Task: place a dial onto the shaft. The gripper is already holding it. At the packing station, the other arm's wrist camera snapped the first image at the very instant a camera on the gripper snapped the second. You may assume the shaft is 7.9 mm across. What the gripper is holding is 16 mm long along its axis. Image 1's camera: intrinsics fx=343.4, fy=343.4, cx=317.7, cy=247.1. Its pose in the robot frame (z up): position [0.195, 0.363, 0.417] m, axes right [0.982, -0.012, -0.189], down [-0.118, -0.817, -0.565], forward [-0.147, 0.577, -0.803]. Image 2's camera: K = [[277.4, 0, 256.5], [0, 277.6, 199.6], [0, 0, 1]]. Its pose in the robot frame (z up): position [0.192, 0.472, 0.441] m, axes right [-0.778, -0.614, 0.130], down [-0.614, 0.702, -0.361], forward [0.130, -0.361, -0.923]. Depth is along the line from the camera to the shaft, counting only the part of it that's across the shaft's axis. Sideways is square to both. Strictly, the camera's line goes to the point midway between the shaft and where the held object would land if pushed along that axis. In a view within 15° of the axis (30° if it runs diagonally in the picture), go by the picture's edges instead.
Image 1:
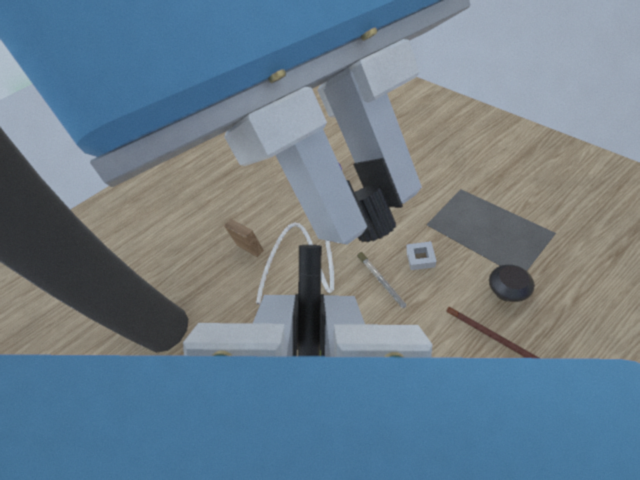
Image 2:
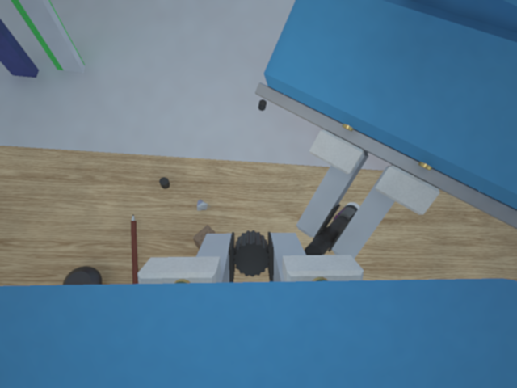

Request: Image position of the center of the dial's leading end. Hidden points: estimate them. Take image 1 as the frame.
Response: (377, 231)
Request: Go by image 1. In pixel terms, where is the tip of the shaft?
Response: (310, 246)
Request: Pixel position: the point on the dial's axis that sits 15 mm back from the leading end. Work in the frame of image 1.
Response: (361, 196)
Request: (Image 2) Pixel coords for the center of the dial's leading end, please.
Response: (251, 245)
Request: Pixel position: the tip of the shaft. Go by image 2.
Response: (312, 253)
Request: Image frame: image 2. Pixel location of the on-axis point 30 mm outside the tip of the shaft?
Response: (285, 283)
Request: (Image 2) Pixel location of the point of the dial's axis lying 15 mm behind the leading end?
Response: (251, 259)
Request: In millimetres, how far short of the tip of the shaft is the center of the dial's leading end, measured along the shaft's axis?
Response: 3.9 mm
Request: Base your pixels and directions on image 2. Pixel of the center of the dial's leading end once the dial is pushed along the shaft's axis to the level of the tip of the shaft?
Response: (255, 243)
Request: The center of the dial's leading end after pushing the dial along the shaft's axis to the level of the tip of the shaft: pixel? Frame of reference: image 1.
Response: (376, 241)
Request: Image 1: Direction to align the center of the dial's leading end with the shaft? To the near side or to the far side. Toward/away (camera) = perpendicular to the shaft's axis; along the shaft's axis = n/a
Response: near side
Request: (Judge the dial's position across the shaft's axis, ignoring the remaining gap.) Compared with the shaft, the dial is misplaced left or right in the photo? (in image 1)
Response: Right
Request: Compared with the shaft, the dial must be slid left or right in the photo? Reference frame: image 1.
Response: Left
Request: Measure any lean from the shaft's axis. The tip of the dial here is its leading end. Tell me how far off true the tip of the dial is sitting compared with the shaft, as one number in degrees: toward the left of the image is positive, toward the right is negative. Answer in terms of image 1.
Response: -26°
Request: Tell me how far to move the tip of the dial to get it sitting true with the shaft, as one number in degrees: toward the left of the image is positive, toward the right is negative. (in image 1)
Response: 26°
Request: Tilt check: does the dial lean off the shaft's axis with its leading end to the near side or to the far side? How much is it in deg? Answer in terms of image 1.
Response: far side, 16 degrees
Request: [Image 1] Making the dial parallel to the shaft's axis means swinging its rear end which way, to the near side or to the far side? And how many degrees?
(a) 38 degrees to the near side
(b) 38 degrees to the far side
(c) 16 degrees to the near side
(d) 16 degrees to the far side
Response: d
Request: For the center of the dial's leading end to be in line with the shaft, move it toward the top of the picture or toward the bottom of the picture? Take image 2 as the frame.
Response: down
